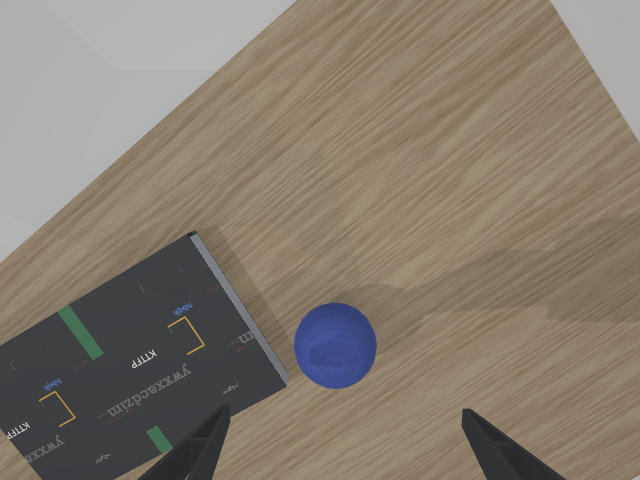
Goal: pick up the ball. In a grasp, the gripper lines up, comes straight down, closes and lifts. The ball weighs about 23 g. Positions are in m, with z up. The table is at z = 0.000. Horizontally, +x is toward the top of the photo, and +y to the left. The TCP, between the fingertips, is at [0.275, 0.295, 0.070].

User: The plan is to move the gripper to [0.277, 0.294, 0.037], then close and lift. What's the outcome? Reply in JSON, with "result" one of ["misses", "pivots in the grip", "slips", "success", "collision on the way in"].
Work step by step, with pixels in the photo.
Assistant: Open fingertips: [250, 362] and [437, 365]
Their height above the table: 0.037 m
Way in: clear.
The fingers overlap it by 0.005 m from their tips.
They meet a corner or a slope.
That's too steep for friction to hold.
Answer: {"result": "slips"}
